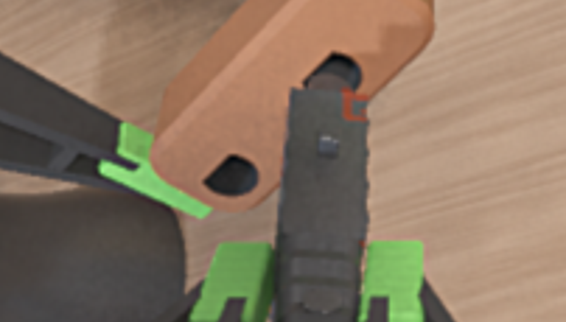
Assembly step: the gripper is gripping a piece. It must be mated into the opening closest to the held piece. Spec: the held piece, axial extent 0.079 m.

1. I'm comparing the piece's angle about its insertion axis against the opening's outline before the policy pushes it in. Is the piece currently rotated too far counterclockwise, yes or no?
Yes.
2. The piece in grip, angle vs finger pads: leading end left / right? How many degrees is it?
2.3° left
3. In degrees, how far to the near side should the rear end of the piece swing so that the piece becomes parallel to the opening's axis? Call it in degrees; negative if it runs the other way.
-1.7
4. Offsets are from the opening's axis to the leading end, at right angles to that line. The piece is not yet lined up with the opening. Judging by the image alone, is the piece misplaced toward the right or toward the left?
Toward the left
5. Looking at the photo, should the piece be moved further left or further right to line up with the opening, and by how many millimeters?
Further right, 0.7 mm
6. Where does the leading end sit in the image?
(325, 97)
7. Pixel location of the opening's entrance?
(331, 76)
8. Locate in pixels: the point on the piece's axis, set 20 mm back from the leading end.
(321, 184)
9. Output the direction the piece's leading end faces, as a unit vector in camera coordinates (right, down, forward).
[-0.06, -0.60, 0.80]
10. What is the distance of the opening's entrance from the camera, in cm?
19.2 cm
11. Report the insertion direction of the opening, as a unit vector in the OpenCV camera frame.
[-0.04, -0.62, 0.78]
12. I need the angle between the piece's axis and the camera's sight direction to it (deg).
37.1
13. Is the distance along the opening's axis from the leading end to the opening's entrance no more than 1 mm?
no
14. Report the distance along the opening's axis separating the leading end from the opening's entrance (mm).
5.0
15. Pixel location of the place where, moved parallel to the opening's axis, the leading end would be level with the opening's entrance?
(326, 77)
